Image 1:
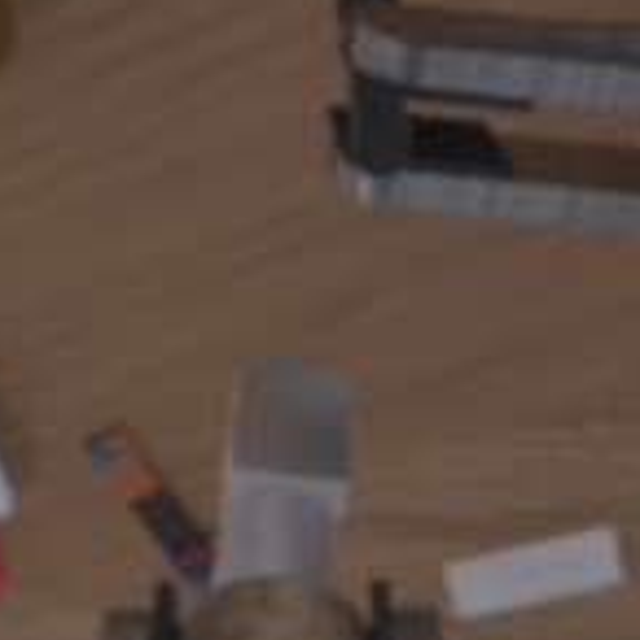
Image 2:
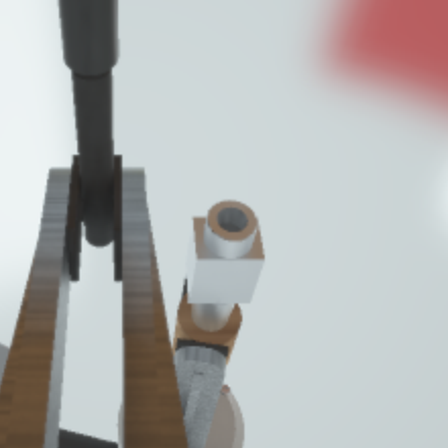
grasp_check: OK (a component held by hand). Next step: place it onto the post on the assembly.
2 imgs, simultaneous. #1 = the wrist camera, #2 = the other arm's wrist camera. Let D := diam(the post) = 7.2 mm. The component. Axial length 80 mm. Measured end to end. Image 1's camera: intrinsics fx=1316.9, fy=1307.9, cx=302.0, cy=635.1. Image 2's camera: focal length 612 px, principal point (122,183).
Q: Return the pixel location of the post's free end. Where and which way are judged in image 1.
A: (382,154)
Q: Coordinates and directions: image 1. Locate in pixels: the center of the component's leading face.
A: (283,392)
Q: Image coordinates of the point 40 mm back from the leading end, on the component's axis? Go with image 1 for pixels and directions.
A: (277,583)
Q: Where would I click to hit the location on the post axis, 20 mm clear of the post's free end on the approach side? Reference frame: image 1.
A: (390,227)
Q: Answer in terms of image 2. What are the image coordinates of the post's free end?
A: (100,238)
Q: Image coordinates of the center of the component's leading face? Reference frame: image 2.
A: (232,219)
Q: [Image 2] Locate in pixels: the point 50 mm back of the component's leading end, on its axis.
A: (209,313)
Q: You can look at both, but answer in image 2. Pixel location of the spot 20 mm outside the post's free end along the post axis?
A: (102,280)
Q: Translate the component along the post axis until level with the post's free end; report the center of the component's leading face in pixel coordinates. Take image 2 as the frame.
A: (233,214)
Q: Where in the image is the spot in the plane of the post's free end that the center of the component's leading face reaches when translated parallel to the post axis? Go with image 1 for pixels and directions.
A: (283,383)
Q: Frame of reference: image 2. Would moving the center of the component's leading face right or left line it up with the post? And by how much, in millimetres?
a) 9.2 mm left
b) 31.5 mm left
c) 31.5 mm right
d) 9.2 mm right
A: b
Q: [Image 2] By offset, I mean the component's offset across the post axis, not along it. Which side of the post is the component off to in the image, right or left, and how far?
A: Right, 31.5 mm
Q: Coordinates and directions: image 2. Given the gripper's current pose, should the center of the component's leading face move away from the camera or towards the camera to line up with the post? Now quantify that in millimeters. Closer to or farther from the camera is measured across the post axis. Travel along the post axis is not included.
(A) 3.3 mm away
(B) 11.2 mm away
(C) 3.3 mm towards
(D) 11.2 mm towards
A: D
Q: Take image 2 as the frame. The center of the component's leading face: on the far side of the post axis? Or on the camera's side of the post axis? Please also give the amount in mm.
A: far side, 11.2 mm
